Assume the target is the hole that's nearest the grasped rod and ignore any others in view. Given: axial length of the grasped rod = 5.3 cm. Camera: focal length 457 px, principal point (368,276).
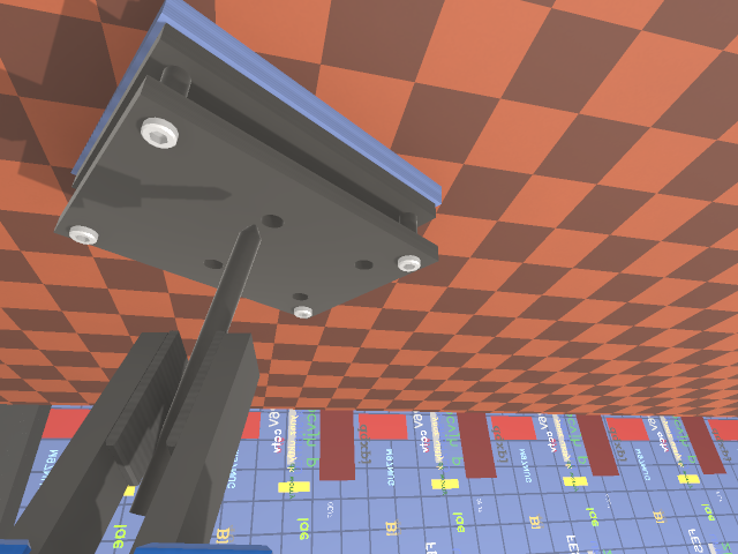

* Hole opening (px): (272,221)
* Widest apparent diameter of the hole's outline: 24 px
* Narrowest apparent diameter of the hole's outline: 13 px
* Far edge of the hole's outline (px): (271,227)
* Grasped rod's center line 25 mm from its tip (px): (210,340)
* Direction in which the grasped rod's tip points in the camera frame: [0.20, -0.87, 0.45]
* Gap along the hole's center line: 7.7 mm
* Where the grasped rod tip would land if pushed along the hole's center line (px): (259,195)

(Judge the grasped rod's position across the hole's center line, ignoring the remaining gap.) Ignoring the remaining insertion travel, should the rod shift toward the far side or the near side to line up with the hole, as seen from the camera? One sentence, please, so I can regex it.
It should shift toward the far side.

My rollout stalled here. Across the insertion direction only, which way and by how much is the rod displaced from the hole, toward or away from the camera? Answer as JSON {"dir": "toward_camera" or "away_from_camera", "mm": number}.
{"dir": "toward_camera", "mm": 8.9}

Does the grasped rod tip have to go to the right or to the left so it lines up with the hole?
Right

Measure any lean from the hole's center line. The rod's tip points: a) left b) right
b

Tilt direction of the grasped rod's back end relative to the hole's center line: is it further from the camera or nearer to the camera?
Further
